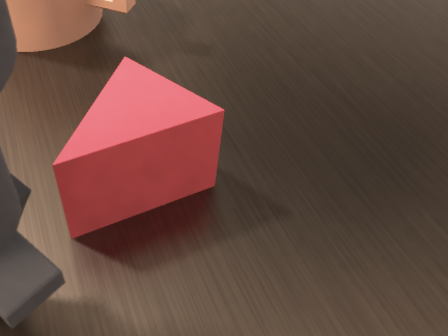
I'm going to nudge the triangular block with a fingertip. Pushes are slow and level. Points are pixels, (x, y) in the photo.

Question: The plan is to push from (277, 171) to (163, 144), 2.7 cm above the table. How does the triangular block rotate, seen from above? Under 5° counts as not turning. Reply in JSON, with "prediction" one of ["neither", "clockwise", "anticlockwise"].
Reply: {"prediction": "anticlockwise"}
